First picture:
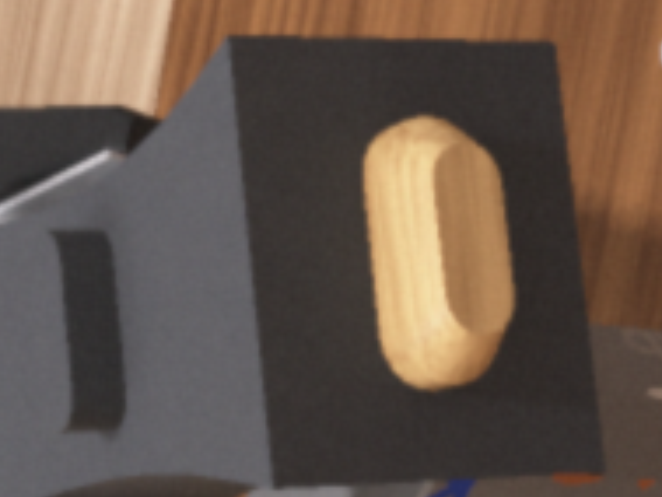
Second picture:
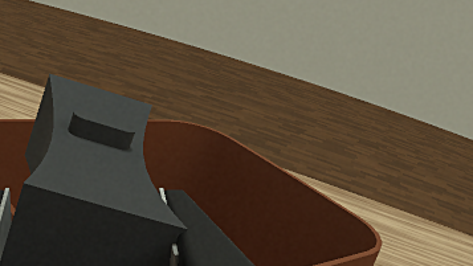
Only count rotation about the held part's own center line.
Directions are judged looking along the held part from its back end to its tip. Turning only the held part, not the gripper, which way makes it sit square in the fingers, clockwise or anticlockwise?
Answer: Anticlockwise
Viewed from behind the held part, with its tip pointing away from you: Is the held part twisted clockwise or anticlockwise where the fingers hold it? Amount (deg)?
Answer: 18° clockwise
